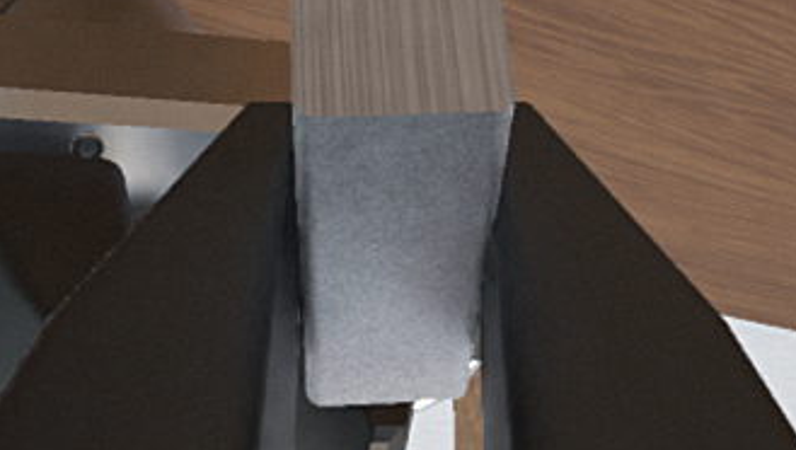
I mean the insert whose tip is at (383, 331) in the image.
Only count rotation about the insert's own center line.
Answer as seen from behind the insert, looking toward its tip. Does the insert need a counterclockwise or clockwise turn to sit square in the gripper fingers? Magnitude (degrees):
Clockwise, 4°
